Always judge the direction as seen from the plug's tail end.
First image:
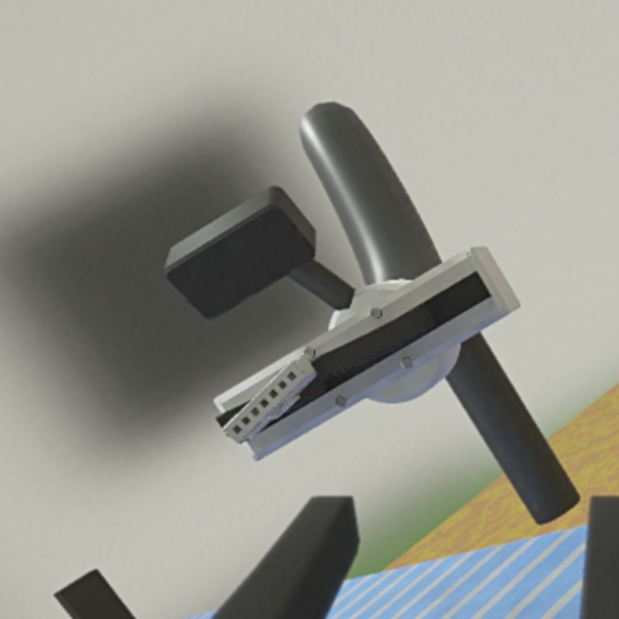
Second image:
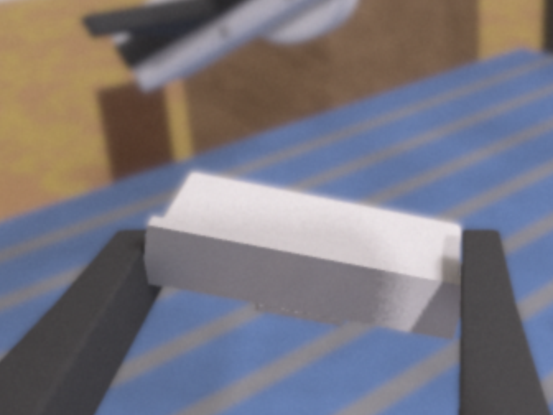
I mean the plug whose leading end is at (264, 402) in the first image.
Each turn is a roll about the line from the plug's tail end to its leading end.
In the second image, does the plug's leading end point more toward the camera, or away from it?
away
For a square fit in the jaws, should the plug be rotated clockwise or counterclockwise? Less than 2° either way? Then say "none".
counterclockwise
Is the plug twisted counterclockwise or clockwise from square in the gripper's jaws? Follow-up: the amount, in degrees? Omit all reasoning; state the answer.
13° clockwise
